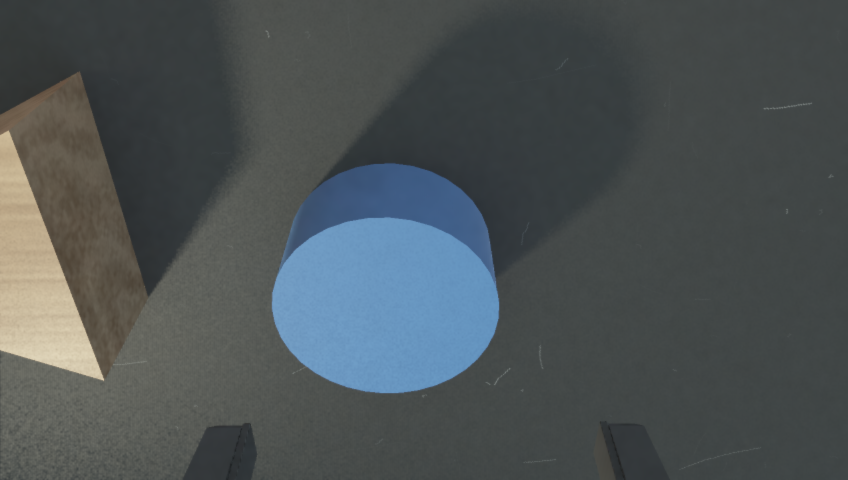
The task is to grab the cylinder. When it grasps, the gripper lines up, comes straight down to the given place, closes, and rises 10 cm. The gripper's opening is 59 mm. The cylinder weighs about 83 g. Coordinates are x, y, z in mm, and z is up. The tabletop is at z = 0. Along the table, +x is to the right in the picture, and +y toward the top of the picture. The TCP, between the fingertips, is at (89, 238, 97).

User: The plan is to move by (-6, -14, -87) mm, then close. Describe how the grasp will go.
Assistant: A finger hits the cylinder on the way in.

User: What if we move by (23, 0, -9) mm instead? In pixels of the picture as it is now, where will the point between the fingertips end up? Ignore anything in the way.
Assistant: (551, 396)
